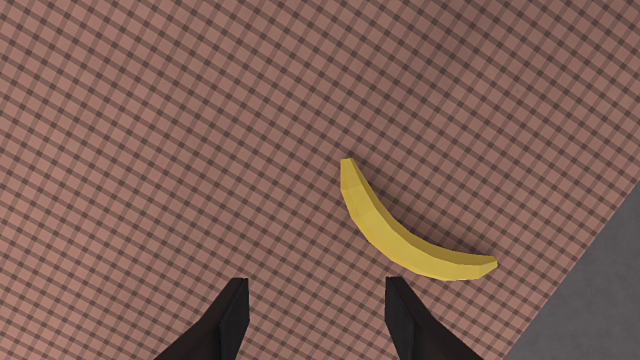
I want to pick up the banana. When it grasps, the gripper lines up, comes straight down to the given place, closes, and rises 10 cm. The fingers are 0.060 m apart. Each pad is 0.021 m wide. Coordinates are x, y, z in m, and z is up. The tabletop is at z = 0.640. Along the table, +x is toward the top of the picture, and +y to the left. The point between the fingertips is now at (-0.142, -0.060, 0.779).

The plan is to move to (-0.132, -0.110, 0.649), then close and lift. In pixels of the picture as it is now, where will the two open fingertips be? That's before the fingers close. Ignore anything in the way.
(339, 209) and (405, 208)

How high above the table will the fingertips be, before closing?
0.009 m

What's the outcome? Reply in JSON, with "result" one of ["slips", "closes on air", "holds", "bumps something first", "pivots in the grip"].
{"result": "holds"}

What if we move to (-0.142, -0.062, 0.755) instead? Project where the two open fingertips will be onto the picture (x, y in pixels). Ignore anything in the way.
(264, 274) and (378, 273)

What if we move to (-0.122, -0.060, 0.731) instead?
(267, 223) and (366, 223)

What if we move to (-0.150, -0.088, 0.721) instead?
(314, 261) and (405, 260)

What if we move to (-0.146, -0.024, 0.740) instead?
(204, 268) and (306, 267)

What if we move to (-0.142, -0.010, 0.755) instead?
(165, 274) and (279, 273)

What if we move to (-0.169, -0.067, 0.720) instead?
(283, 287) and (372, 287)

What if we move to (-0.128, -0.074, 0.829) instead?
(257, 354) and (490, 352)
